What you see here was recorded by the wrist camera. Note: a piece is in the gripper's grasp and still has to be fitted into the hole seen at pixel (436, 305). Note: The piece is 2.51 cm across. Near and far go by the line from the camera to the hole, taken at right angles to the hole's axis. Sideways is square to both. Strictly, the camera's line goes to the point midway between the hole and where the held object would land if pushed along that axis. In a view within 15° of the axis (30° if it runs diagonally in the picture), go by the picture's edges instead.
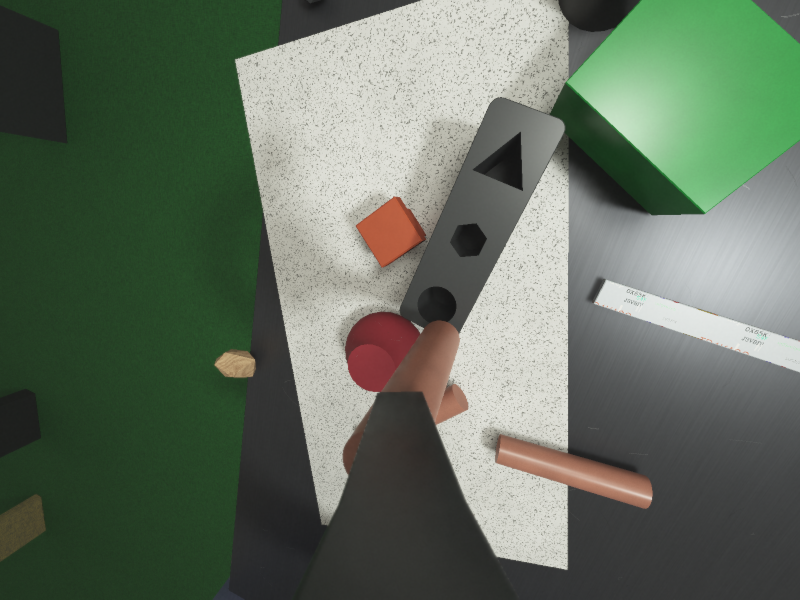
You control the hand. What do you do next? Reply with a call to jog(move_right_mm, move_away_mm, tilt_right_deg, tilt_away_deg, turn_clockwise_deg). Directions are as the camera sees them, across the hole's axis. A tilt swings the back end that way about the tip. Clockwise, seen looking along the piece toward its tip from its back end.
jog(-13.0, -15.8, 0, 0, 0)
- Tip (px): (440, 339)
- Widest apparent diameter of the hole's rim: 39 px
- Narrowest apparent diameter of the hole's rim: 37 px
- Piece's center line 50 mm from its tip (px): (424, 372)
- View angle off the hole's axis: 17.7 deg
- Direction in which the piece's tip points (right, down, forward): [0.28, -0.23, 0.93]
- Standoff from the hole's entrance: 8.2 mm
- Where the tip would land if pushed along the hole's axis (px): (442, 334)
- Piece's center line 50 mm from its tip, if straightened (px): (424, 372)
